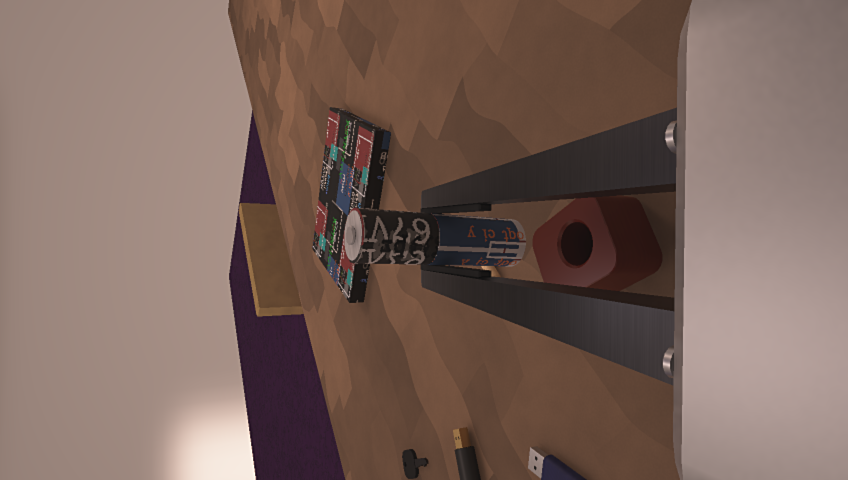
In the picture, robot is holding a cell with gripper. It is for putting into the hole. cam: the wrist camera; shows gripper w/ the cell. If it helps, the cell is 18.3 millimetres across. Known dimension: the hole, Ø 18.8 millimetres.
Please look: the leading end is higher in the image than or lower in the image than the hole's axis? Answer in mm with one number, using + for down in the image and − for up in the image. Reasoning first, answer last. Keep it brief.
Leading end at [511, 242], hole at [574, 243]
Gap along the axis ≈ 36.2 mm
Pushed straight in, it lands at [580, 244]
Its miss has a component of 0.2 px down in the image
Scale that way ≈ 2.36 px/mm
Offset = 0.2 / 2.36 = 0.1 mm
Answer: +0.1
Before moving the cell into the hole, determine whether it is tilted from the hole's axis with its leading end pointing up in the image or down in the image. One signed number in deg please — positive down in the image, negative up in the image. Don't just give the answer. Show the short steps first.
Leading end at [511, 242]
50 mm back along its center line: [394, 237]
If it were straight, that would be at [394, 240]
The difference has a component of 3.6 px up in the image
At about 2.92 px/mm, that's 3.6 / 2.92 = 1.2 mm
Its back end leans asin(1.2 / 50) = 1° that way, so its leading end points down in the image
Answer: +1
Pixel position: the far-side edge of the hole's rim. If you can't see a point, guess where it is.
[558, 243]
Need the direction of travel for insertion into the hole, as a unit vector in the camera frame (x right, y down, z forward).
[0.88, 0.01, 0.47]
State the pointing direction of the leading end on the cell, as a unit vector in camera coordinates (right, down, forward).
[0.88, 0.04, 0.47]
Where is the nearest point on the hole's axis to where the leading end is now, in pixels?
[505, 242]
